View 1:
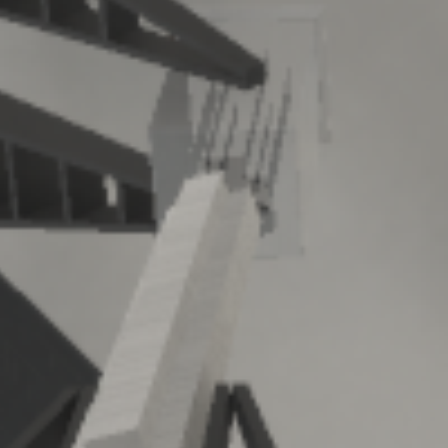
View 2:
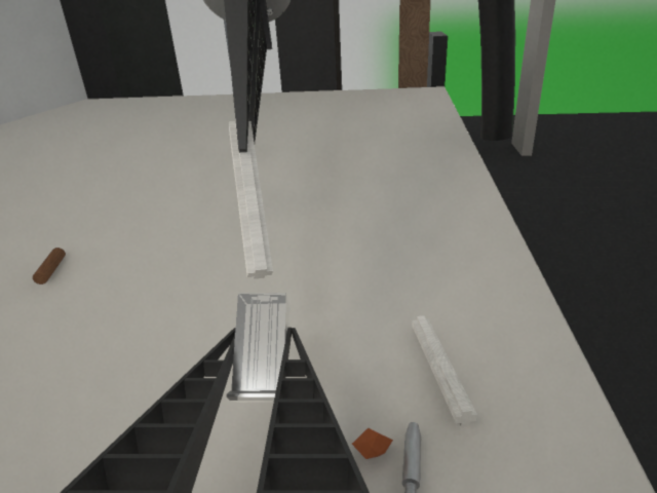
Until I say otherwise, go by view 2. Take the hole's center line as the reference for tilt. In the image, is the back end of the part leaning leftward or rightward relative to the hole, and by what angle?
Leftward, 10°
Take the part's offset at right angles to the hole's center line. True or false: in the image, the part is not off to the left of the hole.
False
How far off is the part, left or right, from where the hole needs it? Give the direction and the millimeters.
3.0 mm left
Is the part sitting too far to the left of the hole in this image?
Yes
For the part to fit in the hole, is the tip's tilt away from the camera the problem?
No
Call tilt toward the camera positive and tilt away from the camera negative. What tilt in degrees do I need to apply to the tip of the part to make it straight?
-3°
